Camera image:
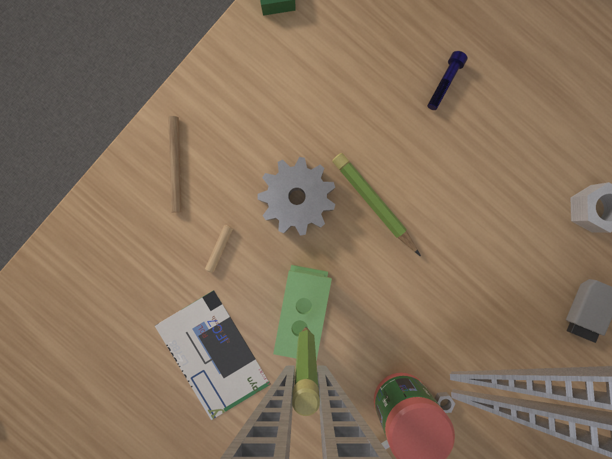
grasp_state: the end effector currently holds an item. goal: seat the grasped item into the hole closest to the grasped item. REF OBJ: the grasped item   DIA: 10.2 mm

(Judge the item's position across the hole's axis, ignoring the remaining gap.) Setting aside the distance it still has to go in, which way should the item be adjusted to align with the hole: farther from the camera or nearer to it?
Farther
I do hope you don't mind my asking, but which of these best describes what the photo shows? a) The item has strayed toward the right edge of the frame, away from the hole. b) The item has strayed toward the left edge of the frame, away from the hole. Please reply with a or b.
a
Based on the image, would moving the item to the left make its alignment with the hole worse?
No
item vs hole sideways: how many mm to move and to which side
4 mm, left
